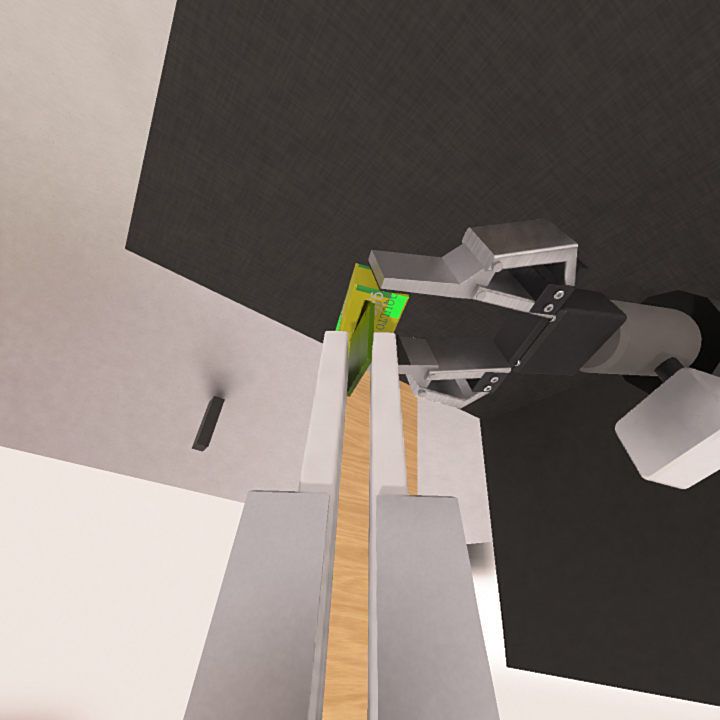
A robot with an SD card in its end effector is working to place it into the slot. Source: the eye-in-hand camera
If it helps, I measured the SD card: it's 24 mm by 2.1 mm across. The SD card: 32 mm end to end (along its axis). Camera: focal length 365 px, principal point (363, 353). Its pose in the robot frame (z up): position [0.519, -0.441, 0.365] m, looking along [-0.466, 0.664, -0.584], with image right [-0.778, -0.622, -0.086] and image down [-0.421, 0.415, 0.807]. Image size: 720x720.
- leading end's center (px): (362, 322)
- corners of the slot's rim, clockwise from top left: (364, 300), (371, 302), (356, 343), (350, 342)
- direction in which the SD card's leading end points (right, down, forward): [0.04, -0.73, 0.68]
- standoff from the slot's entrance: 6.6 mm
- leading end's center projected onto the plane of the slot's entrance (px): (362, 313)
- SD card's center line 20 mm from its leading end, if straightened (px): (361, 352)
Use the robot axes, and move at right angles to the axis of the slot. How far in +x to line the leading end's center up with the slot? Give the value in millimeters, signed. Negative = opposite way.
-2.7
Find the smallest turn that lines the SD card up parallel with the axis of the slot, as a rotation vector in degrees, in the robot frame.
[5, 2, 0]
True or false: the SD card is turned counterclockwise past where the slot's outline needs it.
False
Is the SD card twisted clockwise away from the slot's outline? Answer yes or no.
Yes
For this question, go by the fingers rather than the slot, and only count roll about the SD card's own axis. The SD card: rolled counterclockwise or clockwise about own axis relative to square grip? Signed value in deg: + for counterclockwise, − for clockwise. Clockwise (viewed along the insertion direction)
-20
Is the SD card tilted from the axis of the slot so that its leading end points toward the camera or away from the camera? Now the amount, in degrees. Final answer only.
5 degrees toward
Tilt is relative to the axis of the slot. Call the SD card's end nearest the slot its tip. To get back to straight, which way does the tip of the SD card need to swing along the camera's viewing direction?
Away from the camera
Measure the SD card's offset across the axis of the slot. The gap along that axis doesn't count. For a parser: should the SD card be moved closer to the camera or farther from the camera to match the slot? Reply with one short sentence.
It should be moved farther from the camera.
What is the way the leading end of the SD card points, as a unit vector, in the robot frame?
[-0.05, 0.12, -0.99]
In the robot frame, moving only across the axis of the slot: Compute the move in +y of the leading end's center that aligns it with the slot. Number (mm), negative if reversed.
4.7
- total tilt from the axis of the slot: 5 degrees
